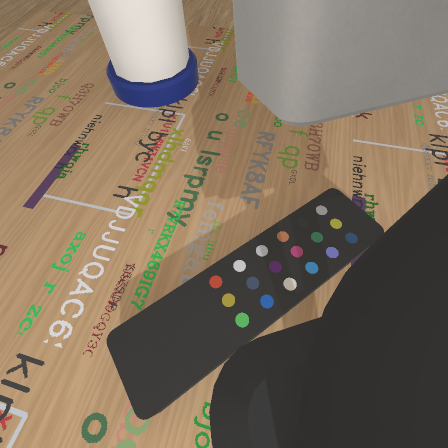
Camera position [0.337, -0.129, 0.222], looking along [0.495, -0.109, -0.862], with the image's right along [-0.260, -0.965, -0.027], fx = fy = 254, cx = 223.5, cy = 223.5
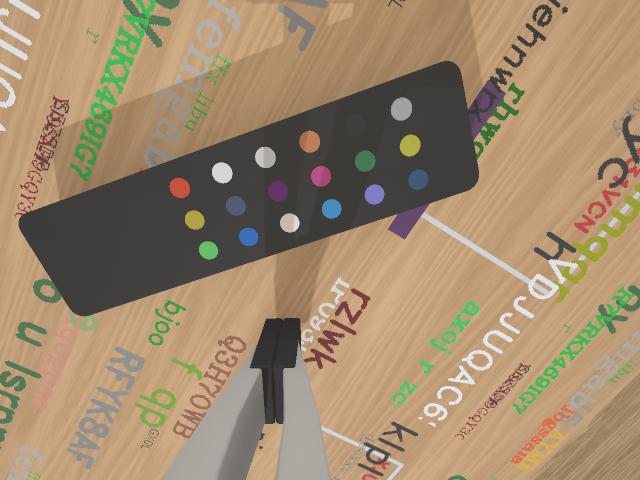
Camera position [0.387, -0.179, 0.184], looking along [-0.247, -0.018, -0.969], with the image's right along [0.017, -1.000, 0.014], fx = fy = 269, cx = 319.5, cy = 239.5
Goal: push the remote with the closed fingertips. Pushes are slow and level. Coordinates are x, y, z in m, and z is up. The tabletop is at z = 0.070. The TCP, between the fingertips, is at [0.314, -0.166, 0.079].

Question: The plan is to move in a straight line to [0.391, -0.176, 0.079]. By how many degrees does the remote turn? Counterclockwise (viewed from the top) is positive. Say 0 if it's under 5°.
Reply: 26

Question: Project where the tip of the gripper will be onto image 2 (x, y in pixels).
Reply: [307, 159]

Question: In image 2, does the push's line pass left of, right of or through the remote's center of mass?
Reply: Right of it
